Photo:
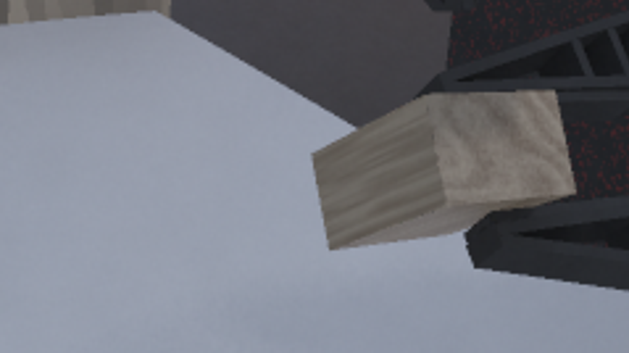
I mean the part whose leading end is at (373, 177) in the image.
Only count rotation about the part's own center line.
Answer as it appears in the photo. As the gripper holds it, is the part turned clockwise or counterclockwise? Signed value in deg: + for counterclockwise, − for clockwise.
-14
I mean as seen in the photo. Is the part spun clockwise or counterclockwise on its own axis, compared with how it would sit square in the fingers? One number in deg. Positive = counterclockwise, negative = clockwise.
-14
